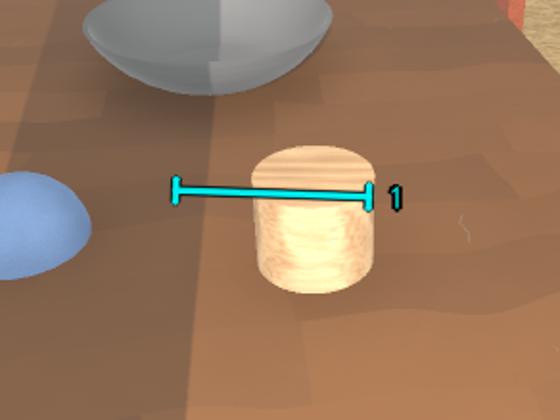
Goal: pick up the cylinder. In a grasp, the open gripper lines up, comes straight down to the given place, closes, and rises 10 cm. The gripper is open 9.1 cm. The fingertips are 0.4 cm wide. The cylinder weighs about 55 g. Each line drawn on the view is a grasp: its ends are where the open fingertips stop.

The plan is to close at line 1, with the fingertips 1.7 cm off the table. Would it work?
No.
